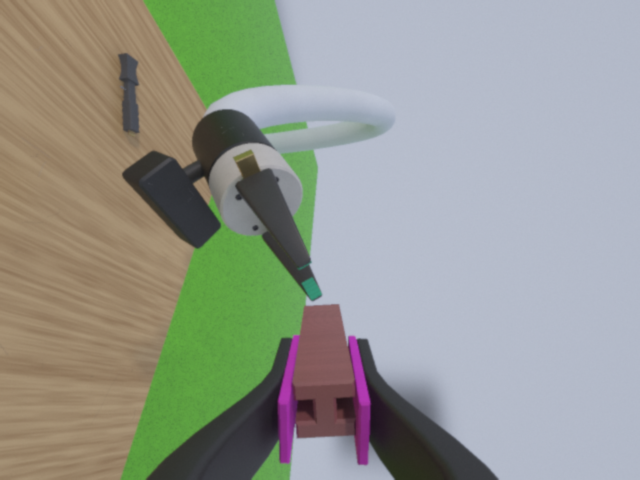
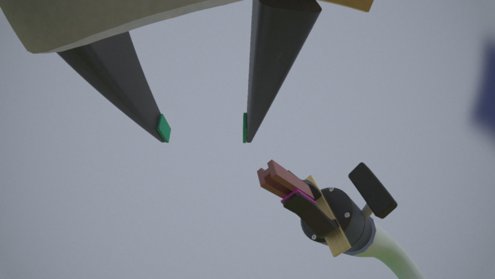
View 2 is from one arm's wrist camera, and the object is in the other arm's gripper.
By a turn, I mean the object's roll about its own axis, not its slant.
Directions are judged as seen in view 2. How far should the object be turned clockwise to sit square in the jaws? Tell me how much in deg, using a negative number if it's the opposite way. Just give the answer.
-3
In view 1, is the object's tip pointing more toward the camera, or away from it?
away
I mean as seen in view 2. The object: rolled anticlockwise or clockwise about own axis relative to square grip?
clockwise
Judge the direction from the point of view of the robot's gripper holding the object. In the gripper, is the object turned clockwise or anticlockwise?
anticlockwise
